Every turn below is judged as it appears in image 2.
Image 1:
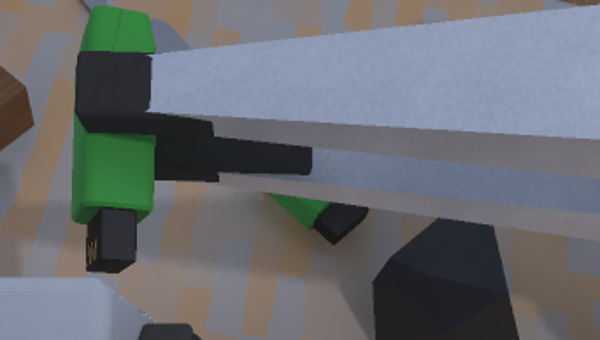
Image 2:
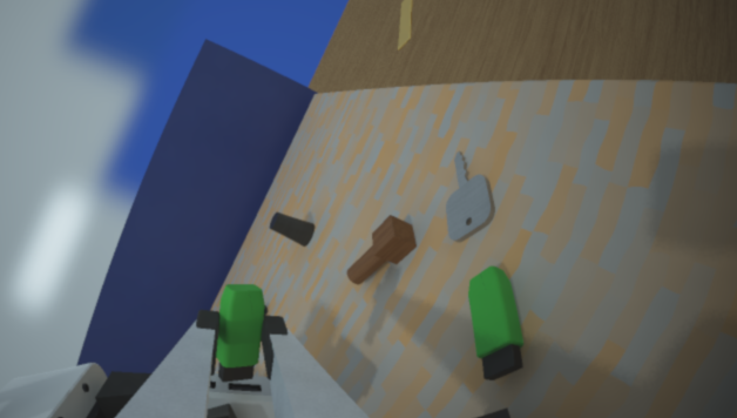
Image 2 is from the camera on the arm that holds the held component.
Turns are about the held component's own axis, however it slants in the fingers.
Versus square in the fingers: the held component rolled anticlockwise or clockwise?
Anticlockwise
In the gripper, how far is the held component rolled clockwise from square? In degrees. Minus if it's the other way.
-20.9
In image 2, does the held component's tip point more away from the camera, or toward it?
Away
